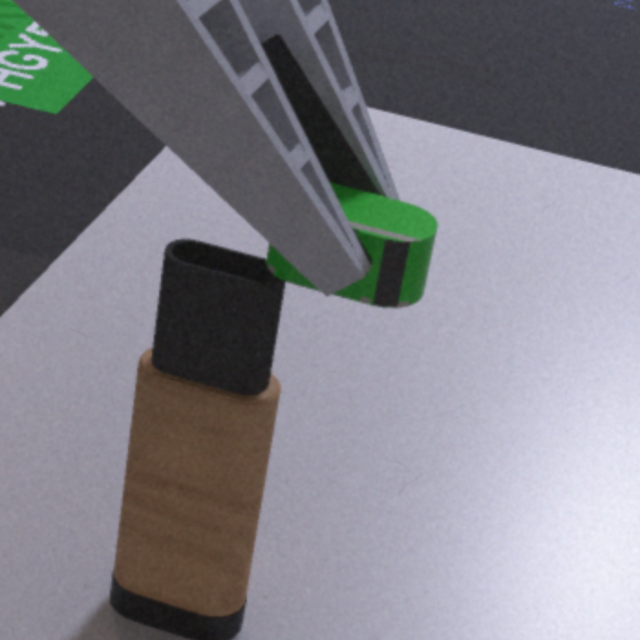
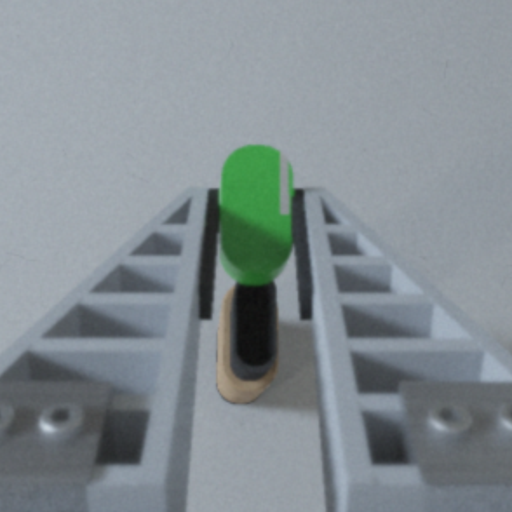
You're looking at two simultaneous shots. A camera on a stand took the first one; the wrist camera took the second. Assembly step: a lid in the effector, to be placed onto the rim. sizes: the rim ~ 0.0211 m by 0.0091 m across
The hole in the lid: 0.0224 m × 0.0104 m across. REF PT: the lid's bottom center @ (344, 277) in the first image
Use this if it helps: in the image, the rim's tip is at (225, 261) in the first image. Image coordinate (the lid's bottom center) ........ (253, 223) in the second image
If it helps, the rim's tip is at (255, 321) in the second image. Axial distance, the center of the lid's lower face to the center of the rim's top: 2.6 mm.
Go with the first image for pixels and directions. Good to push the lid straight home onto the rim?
No. Move the lid 19.9 mm left and 4.0 mm away from the camera. Then push it straight on.

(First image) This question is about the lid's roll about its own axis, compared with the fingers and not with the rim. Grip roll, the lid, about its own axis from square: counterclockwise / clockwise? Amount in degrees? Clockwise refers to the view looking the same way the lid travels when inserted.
Clockwise, 0.2°

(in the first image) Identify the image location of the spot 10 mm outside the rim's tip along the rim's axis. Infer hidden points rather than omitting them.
(233, 207)

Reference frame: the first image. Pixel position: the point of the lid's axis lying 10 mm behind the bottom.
(354, 222)

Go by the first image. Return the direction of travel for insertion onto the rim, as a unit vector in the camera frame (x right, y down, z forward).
[-0.10, 0.83, 0.54]

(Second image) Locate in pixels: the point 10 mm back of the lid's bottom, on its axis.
(256, 210)

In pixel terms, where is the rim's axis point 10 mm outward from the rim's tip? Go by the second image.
(258, 313)

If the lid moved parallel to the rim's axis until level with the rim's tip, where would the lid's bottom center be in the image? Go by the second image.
(253, 226)

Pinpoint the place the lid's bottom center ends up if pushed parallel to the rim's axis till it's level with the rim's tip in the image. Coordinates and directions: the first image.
(342, 291)

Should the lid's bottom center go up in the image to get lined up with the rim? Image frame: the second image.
No

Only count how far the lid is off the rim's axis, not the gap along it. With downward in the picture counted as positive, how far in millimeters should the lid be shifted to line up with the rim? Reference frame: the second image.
+20.3 mm
